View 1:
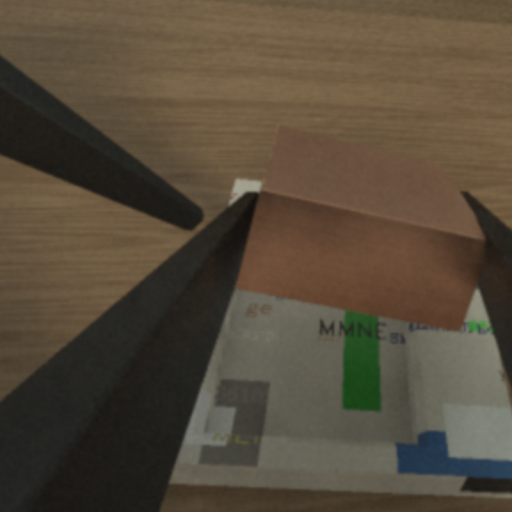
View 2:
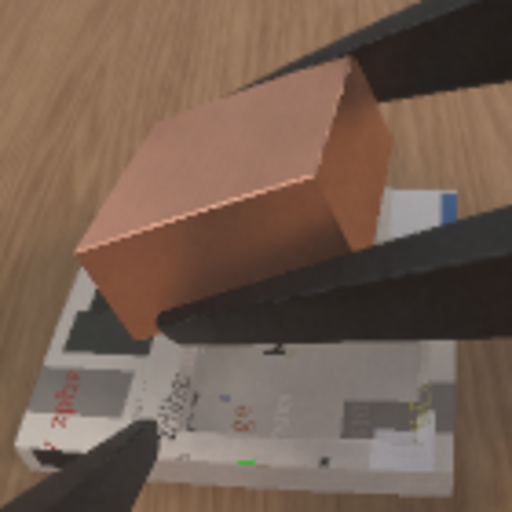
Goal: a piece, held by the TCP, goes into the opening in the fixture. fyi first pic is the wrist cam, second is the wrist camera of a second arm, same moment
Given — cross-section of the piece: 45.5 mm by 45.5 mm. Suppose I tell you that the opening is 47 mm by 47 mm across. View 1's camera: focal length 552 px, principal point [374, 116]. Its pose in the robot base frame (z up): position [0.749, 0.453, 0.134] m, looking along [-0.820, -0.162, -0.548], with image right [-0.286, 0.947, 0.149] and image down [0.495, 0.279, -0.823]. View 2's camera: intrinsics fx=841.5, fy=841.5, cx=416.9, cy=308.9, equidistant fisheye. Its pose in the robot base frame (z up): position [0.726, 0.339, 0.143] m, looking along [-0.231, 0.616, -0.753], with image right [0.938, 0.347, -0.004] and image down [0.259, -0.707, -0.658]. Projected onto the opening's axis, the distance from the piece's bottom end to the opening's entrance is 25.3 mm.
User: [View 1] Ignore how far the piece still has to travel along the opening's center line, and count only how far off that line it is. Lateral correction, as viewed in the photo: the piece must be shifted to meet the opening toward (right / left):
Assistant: Left

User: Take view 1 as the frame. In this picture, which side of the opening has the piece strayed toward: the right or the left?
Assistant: It has strayed toward the right.

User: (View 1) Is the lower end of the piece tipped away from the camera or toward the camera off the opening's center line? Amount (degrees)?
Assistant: toward, 21°

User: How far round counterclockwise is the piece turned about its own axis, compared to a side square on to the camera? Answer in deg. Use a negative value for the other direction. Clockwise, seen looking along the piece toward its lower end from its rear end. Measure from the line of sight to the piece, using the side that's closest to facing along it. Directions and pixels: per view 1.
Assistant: 11

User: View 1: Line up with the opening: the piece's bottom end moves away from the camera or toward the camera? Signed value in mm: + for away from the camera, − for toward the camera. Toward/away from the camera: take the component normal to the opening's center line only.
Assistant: -5.2

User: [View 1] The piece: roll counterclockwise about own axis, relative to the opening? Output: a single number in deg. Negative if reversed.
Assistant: 0

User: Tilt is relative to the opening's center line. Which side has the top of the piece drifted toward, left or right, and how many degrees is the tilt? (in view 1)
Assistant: Right, 6°
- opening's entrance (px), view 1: [320, 337]
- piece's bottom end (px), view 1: [345, 255]
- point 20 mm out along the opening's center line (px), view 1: [328, 286]
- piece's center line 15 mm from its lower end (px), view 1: [363, 197]
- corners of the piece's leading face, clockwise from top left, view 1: [260, 197], [420, 232], [460, 333], [235, 289]
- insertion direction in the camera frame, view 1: [-0.15, 0.82, 0.55]
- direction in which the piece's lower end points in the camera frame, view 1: [-0.27, 0.94, 0.21]
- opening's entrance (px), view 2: [307, 335]
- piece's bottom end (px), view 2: [270, 235]
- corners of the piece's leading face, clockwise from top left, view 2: [201, 201], [393, 141], [368, 282], [136, 342]
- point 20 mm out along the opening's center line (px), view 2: [296, 268]
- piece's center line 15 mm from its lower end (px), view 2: [234, 170]
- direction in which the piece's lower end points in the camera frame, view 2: [0.34, 0.73, 0.59]
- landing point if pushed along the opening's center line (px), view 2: [286, 322]
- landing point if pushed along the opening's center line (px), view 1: [334, 322]
